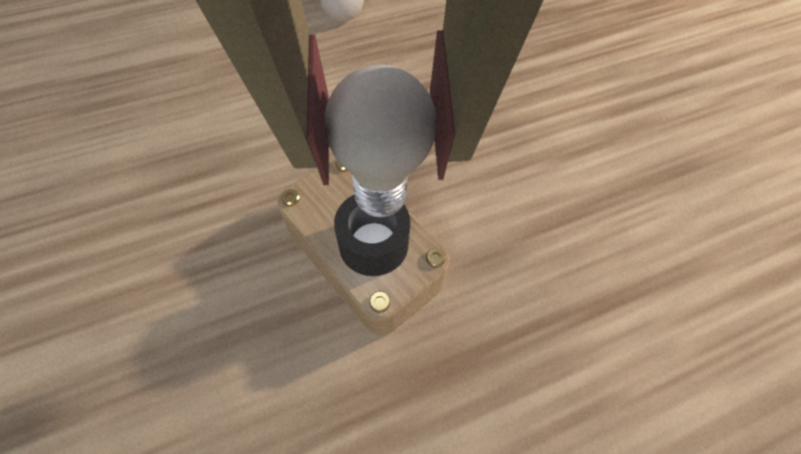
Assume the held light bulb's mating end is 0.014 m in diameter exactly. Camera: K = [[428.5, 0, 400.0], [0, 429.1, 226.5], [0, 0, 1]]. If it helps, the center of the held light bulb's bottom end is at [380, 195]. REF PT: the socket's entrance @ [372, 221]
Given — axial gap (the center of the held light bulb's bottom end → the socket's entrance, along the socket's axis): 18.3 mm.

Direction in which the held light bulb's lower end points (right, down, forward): [-0.05, 0.43, 0.90]
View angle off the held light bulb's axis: 29.9 degrees

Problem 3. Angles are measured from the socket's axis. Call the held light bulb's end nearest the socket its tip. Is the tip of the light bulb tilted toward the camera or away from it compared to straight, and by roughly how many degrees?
Away from the camera, 3.6°

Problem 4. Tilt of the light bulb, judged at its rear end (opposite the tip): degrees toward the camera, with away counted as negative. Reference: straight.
3.6°
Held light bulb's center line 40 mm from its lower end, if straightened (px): [376, 74]
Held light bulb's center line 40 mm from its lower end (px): [381, 84]

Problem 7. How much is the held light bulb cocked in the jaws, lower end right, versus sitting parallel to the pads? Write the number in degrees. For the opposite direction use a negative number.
-2.2
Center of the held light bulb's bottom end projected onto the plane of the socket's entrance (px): [381, 228]

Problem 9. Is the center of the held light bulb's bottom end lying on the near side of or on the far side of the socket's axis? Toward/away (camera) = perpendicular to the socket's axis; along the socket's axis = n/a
Near side

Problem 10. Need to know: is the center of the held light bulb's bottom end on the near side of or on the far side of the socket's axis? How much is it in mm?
Near side, 2.6 mm
